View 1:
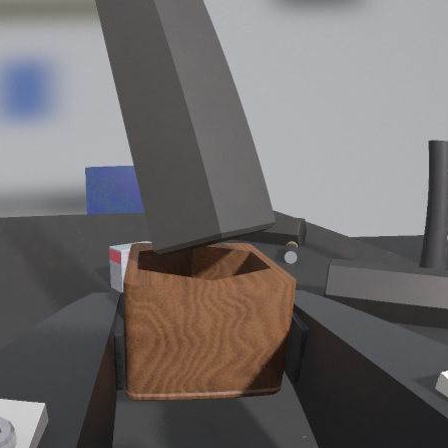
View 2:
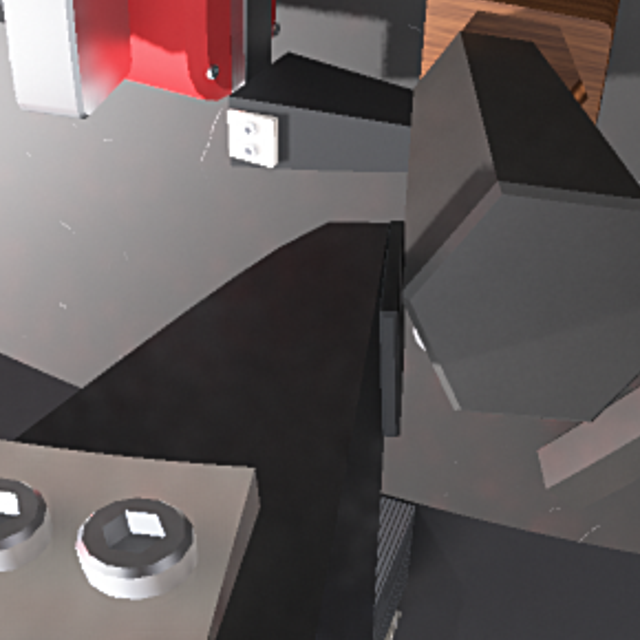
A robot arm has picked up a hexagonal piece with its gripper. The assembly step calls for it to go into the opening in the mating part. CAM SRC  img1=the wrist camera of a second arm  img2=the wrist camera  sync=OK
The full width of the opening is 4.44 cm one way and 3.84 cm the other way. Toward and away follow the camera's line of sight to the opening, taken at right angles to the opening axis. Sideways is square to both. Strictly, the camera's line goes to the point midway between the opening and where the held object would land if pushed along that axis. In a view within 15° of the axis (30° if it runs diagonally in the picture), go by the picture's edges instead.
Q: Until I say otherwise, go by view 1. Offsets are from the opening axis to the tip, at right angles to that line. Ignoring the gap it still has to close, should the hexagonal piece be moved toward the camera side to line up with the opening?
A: No
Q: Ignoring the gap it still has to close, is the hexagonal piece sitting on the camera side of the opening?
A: Yes
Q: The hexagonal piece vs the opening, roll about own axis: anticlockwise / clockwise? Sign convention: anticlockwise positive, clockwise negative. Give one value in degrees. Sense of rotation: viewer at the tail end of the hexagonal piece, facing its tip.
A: -2
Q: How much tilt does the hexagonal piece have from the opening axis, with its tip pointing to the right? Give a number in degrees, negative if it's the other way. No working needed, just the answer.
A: 15
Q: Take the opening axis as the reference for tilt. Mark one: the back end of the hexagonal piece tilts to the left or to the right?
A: left
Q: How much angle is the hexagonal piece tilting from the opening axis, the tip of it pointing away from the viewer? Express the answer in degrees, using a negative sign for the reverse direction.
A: -13
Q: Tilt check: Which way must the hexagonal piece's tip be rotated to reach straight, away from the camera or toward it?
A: The tip must be rotated 13° away from the camera.
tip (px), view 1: (213, 242)
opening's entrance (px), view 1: (200, 259)
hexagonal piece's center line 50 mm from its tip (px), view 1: (172, 89)
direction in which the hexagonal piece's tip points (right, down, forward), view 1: [0.22, 0.97, -0.07]
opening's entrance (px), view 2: (509, 82)
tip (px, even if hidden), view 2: (486, 97)
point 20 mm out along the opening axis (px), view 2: (494, 113)
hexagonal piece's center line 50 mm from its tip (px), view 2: (502, 151)
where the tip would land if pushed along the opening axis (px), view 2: (491, 88)
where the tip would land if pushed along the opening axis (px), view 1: (212, 263)
